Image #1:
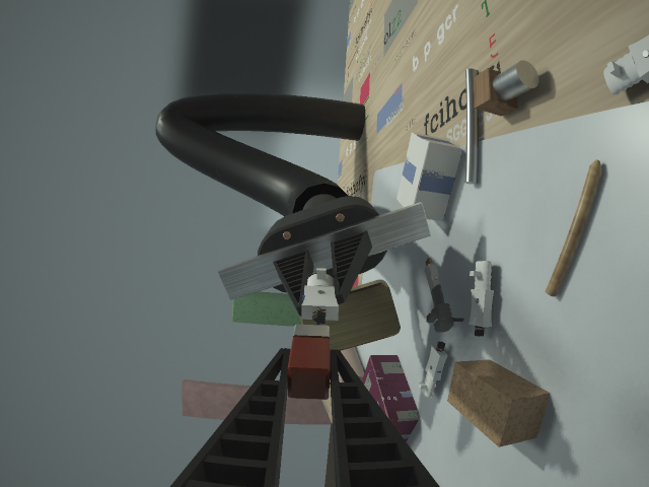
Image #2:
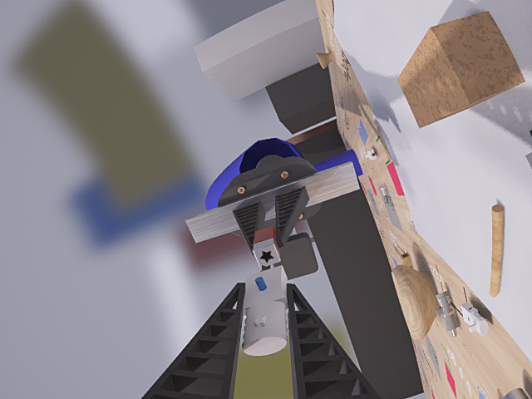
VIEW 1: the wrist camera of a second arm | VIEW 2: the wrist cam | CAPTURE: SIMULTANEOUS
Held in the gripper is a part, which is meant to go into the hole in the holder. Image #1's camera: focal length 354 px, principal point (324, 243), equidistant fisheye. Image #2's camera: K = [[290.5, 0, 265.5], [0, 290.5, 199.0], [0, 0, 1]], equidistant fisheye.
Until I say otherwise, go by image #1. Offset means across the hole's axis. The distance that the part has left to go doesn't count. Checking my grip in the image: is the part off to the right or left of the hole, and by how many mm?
Right, 2.3 mm
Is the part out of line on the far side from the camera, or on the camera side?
On the far side from the camera, 5.8 mm.
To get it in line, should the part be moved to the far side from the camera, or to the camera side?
To the camera side, 5.8 mm.
